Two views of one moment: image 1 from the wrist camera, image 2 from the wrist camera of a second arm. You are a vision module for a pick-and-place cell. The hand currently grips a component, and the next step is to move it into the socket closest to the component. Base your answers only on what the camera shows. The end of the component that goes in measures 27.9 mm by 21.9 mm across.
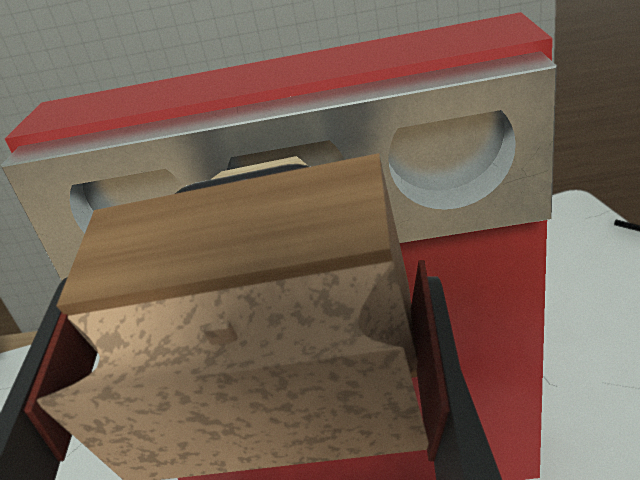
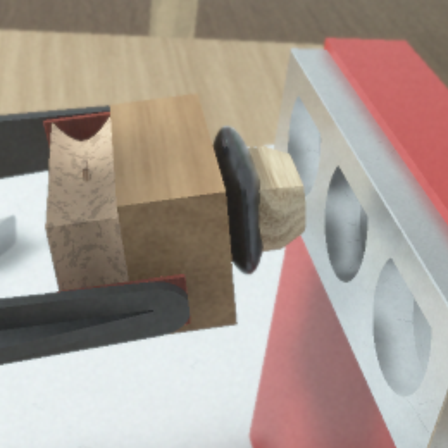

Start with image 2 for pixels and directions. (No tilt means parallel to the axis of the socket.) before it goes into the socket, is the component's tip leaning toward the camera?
yes
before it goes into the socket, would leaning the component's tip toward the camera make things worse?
yes
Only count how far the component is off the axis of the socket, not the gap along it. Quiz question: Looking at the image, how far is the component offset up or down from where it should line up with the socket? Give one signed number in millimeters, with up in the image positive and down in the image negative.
+7.7 mm
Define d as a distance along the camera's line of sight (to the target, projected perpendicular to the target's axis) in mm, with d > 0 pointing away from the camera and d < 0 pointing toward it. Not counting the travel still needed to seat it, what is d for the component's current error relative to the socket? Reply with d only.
-1.4
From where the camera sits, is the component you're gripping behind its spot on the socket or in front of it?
In front
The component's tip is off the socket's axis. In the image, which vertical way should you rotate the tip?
Down
